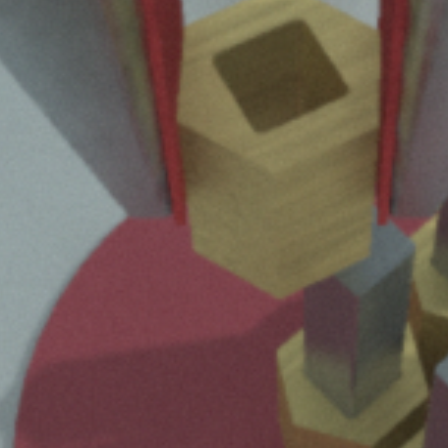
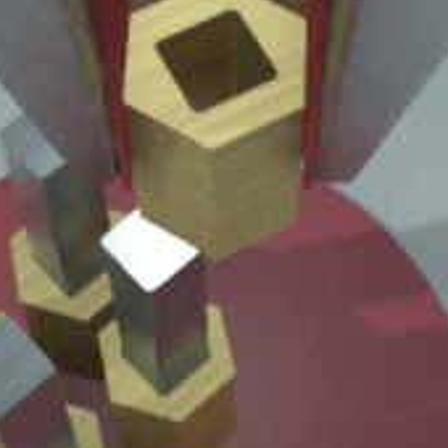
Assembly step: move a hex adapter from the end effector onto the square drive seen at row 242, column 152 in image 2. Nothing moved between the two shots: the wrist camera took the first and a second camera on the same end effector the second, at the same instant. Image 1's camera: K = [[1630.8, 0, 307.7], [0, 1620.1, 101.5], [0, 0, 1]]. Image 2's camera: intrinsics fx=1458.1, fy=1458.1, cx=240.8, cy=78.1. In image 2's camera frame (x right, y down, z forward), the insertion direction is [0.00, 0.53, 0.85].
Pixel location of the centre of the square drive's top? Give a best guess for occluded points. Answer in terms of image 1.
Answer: (359, 245)
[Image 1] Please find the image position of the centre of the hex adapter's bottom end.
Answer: (283, 210)
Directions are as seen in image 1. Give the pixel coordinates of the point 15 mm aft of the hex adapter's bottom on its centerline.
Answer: (281, 138)
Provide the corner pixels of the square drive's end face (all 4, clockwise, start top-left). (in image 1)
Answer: (300, 243), (360, 193), (418, 247), (358, 298)
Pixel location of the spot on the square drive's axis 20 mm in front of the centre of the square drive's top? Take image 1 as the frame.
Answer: (364, 157)
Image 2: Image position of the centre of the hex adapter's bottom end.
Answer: (219, 181)
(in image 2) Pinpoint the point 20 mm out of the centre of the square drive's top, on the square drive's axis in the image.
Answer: (143, 166)
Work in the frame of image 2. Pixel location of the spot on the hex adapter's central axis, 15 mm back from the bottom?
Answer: (217, 117)
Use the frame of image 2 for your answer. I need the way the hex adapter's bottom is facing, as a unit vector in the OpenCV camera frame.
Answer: [0.00, 0.53, 0.85]
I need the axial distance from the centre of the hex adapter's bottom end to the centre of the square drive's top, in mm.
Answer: 12.4 mm
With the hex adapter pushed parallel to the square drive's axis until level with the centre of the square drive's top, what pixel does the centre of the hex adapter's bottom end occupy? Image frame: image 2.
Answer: (220, 227)
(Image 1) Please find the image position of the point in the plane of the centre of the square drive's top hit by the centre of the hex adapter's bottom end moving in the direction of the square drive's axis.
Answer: (285, 261)
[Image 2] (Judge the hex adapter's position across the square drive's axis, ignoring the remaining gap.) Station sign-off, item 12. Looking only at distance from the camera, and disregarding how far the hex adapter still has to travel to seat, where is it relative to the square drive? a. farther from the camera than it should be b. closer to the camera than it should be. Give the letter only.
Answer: a
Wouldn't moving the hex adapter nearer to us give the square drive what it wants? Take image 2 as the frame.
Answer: Yes
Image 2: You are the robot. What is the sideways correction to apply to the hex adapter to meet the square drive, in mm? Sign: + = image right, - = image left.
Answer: -8.6 mm
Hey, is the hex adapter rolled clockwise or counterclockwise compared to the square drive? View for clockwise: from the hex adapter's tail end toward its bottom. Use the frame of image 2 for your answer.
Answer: Clockwise
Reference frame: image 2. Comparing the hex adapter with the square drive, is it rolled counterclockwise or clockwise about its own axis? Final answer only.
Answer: Clockwise
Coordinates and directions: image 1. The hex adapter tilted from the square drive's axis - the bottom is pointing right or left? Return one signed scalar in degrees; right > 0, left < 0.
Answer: 0
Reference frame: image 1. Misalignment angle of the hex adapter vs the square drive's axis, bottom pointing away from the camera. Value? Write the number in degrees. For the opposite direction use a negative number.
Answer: 0
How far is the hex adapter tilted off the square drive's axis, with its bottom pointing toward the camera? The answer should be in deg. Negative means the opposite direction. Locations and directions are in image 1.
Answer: 0
